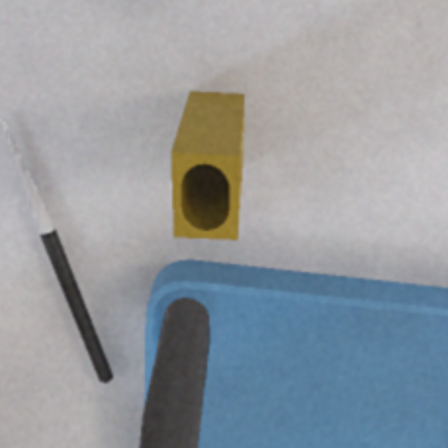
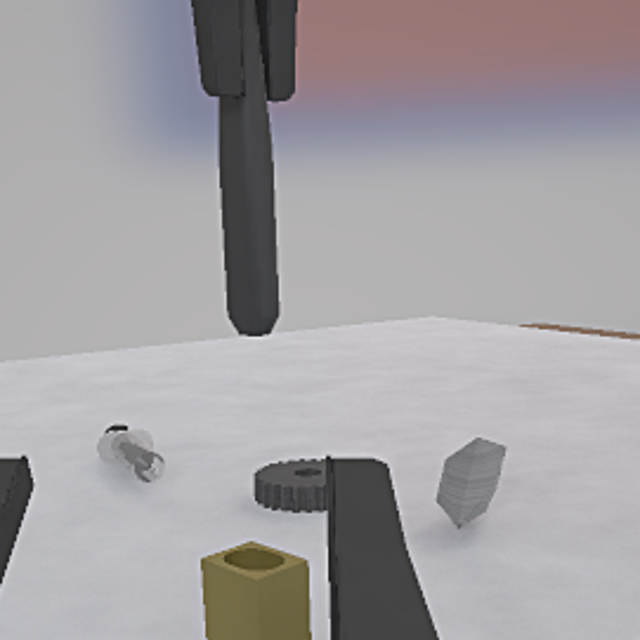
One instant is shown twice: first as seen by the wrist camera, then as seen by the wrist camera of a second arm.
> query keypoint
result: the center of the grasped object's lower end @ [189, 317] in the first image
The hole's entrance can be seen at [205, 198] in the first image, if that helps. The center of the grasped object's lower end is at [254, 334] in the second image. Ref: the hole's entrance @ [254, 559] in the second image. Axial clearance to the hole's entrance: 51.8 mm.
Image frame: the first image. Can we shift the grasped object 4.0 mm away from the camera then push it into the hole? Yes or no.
No. That move goes the wrong way. Roll the grasped object 3° clockwise, as seen from its tail end. Shift the grasped object 4.0 mm towards the camera. Then guide it straight in.
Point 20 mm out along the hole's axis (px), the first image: [199, 231]
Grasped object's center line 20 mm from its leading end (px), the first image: [180, 374]
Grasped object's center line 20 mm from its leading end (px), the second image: [249, 236]
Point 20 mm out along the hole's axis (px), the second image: [249, 475]
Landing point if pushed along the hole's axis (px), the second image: [265, 563]
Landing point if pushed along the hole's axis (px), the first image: [205, 215]
